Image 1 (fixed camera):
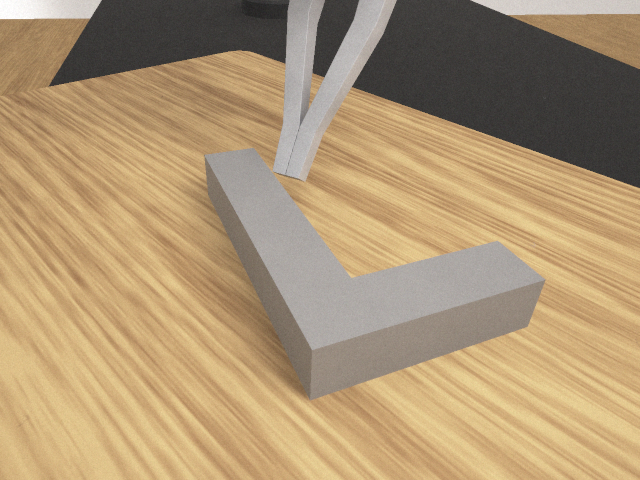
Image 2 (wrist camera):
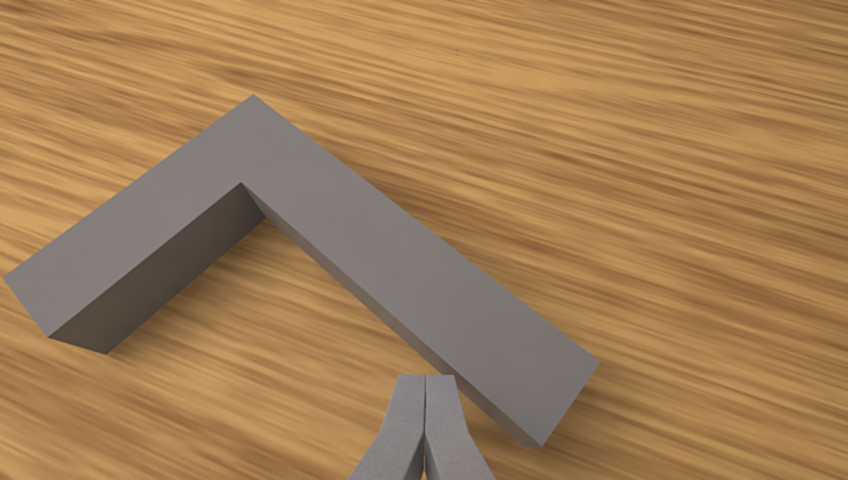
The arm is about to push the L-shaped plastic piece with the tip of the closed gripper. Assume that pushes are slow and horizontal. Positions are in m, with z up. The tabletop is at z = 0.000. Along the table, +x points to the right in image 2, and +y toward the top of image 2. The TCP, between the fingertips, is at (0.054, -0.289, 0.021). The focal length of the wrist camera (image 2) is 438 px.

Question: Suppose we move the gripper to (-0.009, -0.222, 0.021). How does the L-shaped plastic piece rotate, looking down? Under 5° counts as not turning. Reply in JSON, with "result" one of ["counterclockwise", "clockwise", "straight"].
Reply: {"result": "straight"}
